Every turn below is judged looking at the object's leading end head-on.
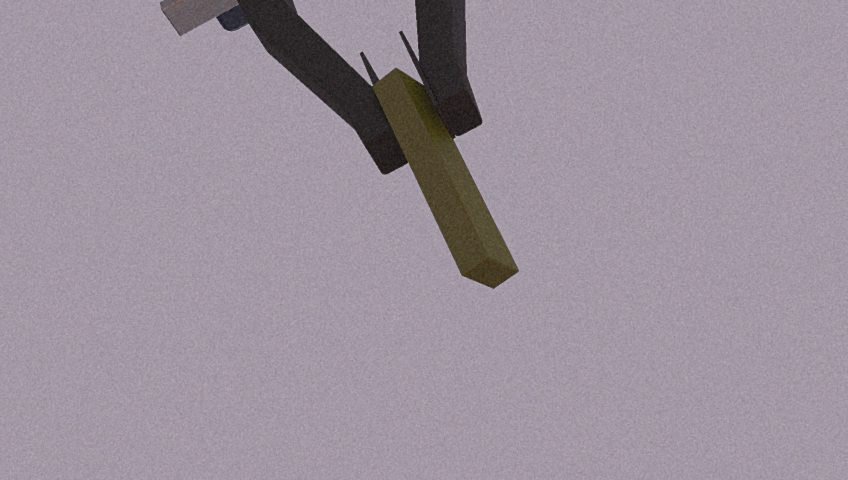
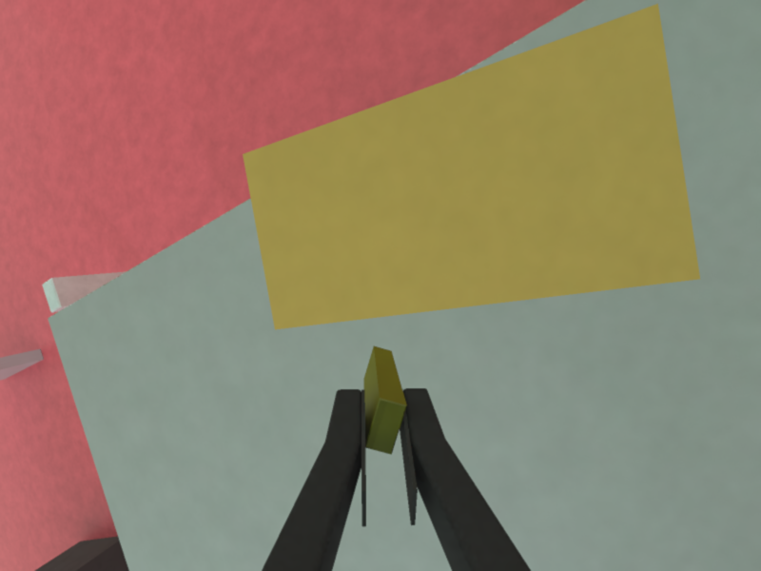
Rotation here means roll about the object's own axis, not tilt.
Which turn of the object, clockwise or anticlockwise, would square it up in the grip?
Clockwise
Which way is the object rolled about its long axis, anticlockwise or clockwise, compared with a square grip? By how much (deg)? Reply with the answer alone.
Anticlockwise, 17°
